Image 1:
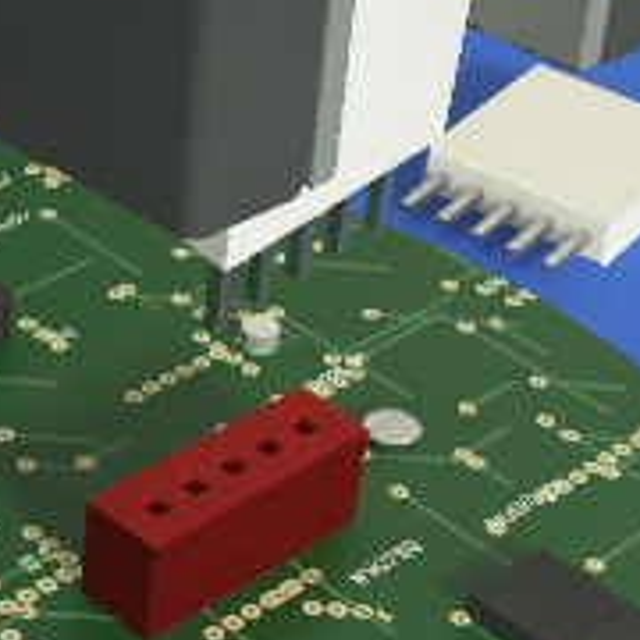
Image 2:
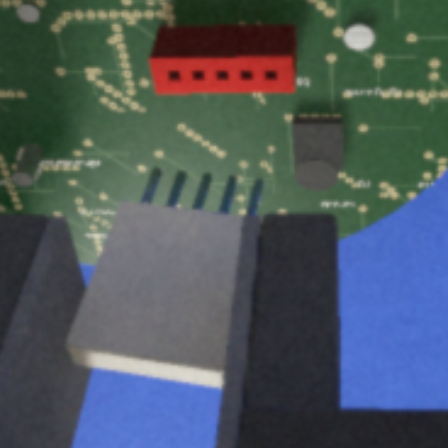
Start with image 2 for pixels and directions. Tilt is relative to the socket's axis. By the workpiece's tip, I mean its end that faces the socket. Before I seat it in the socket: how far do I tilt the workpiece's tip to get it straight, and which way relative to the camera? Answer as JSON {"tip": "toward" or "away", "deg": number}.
{"tip": "away", "deg": 8}
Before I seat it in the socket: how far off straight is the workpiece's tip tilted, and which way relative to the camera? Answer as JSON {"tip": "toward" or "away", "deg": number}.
{"tip": "toward", "deg": 8}
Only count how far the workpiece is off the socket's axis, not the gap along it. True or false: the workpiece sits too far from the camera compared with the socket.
True
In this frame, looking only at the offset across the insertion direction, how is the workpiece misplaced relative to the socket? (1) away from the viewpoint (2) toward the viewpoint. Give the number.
1
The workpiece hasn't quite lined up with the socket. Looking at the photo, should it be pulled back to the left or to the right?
It should be pulled back to the left.
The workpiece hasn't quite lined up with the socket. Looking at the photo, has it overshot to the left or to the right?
It has overshot to the right.
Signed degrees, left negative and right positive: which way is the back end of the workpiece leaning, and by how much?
-6°
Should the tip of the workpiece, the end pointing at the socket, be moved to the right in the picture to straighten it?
No
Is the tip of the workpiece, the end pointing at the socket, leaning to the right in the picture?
Yes
